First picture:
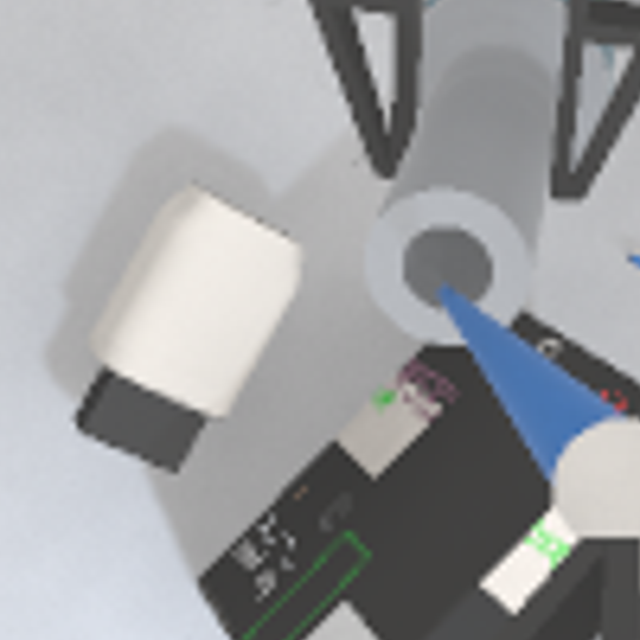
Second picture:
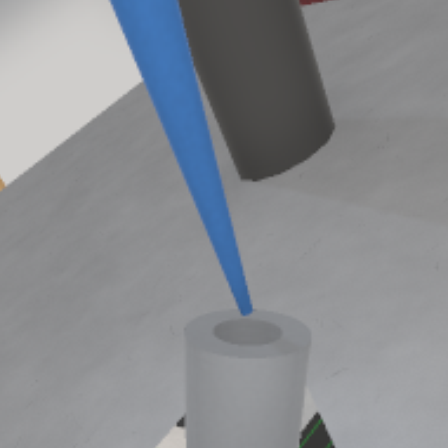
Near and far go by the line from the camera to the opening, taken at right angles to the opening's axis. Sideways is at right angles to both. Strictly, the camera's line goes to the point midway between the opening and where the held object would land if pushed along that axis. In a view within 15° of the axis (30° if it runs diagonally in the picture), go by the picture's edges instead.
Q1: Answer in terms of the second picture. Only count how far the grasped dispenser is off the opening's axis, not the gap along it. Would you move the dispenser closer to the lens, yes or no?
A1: Yes
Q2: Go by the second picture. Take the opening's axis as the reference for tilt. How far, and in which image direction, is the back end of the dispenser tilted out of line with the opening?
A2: 19° to the left
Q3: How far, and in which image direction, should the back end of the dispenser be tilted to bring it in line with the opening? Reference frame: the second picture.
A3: 19° to the right
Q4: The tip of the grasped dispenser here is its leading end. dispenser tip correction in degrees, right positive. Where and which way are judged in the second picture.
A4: -19
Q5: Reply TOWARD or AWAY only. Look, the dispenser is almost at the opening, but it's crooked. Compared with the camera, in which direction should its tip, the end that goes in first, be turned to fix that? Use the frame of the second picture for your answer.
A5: TOWARD
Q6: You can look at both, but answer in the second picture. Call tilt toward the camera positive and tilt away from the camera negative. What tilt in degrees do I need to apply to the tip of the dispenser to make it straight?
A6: +11°
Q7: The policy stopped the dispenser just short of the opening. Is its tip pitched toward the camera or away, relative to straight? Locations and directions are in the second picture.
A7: Its tip is pitched away from the camera.
